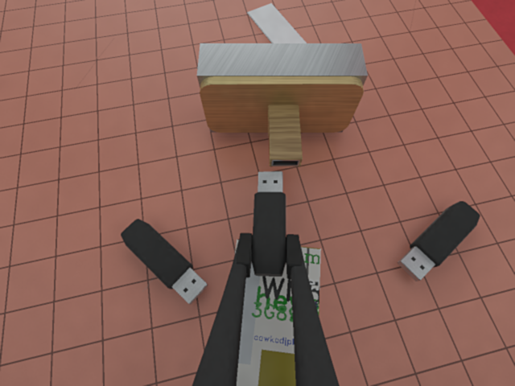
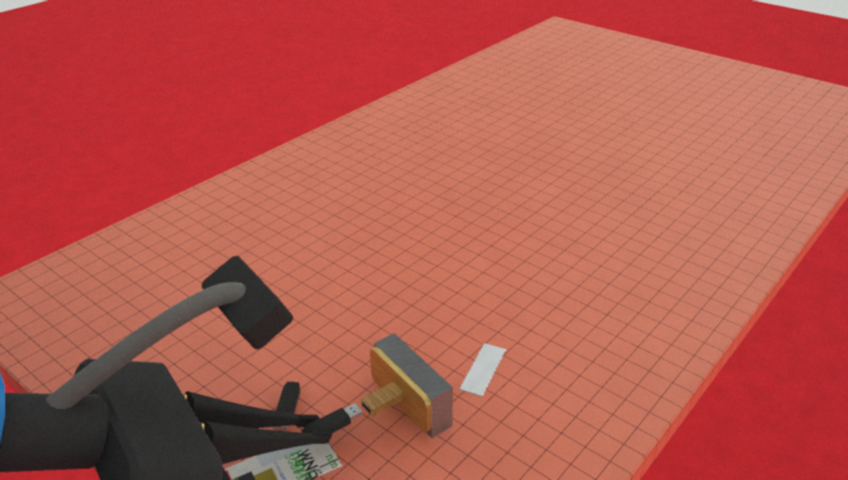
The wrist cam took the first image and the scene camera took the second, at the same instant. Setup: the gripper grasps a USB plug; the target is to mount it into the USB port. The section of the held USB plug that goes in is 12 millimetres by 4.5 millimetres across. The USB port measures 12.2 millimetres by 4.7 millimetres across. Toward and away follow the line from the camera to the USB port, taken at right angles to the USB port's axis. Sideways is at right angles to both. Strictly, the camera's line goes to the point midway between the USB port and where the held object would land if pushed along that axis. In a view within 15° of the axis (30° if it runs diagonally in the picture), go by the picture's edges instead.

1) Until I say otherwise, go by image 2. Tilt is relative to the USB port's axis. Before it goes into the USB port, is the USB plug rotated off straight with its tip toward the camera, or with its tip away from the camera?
It's rotated with its tip toward the camera.

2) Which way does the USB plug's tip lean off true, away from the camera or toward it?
Toward
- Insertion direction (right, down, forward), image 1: [0.00, -0.92, 0.40]
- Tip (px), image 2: (359, 408)
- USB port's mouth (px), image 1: (285, 162)
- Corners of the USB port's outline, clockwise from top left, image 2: (362, 401), (370, 410), (370, 414), (362, 405)

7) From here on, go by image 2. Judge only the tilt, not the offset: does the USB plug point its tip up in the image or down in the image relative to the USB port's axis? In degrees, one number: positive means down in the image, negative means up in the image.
1

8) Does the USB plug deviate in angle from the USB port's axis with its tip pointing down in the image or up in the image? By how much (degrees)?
Down, 1 deg
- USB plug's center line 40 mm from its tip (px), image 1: (268, 253)
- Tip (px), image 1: (270, 173)
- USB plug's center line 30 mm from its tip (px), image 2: (326, 425)
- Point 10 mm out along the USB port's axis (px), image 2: (356, 413)
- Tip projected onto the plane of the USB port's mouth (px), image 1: (270, 168)
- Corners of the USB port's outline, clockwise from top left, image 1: (273, 160), (298, 160), (297, 165), (272, 165)
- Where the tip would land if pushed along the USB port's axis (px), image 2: (362, 407)

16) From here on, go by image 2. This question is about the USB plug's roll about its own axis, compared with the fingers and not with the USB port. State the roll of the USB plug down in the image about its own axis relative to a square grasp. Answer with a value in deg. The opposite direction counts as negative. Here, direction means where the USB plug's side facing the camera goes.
-4

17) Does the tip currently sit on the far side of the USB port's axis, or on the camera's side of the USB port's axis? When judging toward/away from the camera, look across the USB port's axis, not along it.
Far side

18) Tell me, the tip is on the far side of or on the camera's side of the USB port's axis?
Far side
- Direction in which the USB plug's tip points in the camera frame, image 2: [0.82, -0.34, 0.45]
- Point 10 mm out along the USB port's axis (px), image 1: (286, 181)
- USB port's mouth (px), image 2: (366, 407)
